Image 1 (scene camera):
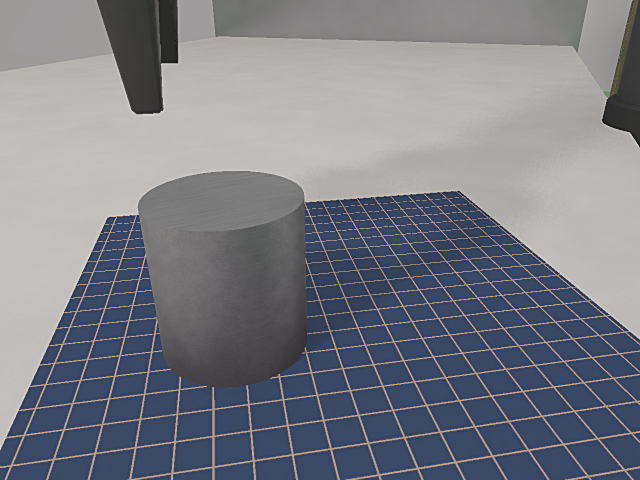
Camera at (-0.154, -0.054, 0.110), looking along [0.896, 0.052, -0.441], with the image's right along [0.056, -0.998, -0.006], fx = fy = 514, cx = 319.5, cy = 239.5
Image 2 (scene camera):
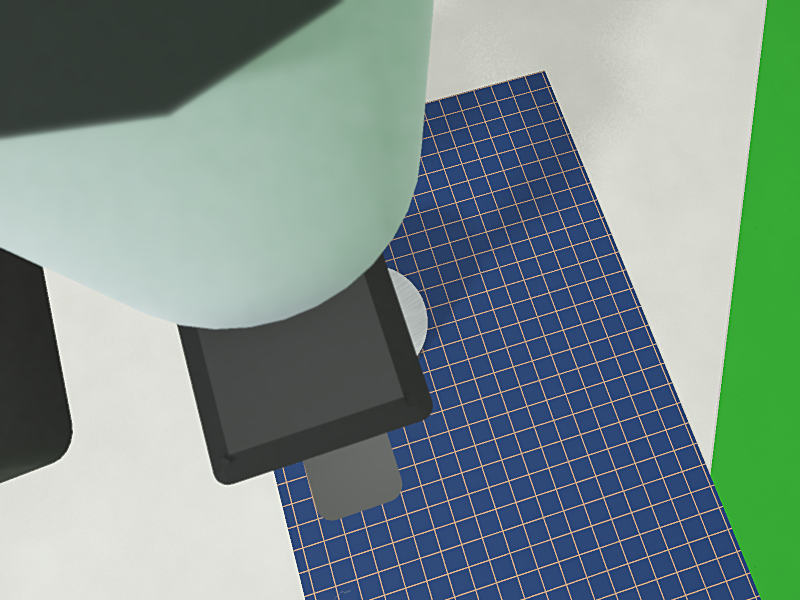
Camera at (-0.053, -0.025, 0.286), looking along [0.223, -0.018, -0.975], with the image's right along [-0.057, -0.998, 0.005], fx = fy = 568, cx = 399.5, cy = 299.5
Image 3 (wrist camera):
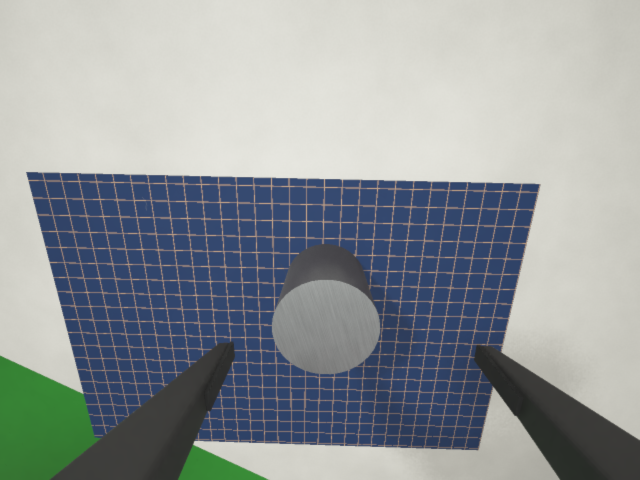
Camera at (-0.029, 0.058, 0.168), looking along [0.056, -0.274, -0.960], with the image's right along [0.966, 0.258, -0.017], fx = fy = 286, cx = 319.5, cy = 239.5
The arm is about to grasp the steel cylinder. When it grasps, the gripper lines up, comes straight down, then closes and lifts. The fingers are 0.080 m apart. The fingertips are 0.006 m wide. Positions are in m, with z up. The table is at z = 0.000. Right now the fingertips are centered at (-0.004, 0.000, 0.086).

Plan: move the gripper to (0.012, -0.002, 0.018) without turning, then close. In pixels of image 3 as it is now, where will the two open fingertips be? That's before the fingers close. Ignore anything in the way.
(297, 282) and (438, 283)

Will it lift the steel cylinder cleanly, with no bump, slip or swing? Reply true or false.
false
